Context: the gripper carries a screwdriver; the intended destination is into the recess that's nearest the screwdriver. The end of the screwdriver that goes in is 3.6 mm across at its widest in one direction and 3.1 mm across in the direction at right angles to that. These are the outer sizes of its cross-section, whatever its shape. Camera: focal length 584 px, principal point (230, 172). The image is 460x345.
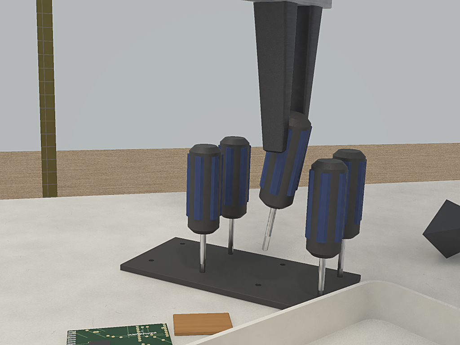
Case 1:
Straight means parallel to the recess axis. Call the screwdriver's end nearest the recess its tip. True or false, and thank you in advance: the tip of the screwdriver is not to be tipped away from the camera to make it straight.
True
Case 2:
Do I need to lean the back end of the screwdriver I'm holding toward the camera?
No.
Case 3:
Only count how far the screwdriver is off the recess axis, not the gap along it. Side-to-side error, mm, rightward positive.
2.7 mm
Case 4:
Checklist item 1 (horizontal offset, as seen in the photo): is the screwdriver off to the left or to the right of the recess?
Right
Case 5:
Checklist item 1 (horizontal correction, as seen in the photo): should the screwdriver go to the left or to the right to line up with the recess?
Left
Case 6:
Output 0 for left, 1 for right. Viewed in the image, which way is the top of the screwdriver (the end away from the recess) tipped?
1
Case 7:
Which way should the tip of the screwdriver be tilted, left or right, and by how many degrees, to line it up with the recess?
Right, 8.2 degrees
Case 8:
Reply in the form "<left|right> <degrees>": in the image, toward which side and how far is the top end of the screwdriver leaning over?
right 8.2
